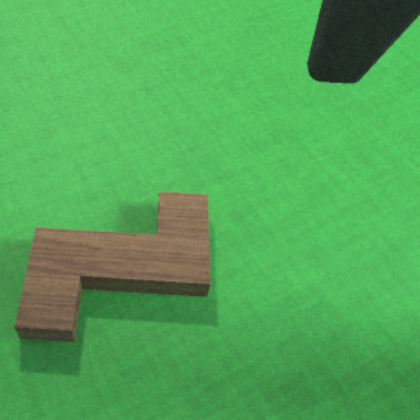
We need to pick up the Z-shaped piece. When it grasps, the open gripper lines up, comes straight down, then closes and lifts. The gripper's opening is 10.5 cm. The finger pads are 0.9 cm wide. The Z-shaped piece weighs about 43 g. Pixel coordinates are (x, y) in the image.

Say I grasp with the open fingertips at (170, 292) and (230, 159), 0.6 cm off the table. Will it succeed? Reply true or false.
false
